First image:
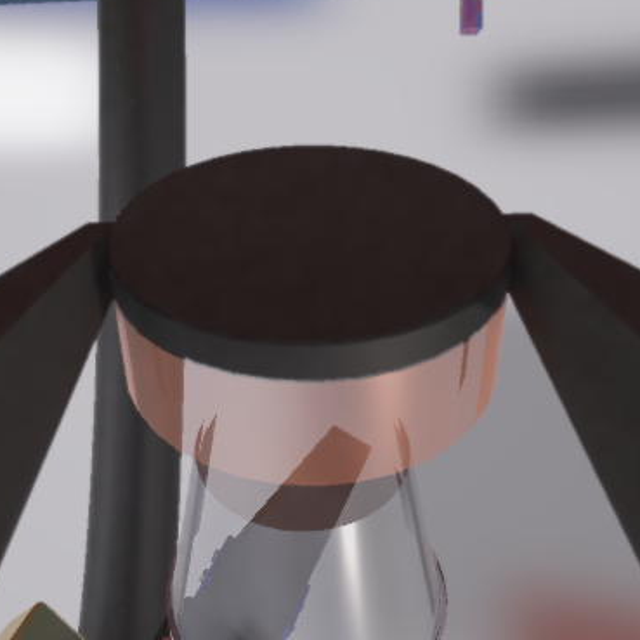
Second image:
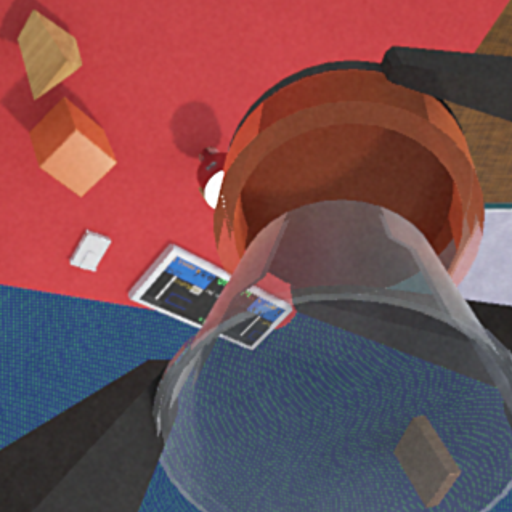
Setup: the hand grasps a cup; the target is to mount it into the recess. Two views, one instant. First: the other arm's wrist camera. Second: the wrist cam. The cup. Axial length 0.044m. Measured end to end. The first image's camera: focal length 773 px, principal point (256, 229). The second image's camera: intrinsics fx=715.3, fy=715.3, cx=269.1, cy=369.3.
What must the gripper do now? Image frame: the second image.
It's lined up and straight, so guide it straight in.

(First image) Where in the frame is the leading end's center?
(301, 443)

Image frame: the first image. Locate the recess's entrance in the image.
(307, 345)

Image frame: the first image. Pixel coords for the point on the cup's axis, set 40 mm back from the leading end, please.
(304, 576)

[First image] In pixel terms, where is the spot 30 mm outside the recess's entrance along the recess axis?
(309, 468)

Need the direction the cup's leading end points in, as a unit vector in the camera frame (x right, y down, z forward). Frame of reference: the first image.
[-0.04, -0.87, -0.49]

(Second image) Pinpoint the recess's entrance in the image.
(346, 234)

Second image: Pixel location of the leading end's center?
(337, 290)

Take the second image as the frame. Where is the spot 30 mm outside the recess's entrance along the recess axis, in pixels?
(349, 310)

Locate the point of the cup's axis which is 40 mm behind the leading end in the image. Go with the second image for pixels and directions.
(339, 429)

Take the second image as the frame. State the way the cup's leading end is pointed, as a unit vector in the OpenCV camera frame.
[0.07, -0.67, 0.74]

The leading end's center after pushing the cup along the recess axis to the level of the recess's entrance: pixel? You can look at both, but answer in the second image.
(337, 225)

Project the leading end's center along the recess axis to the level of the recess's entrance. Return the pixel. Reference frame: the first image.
(299, 335)
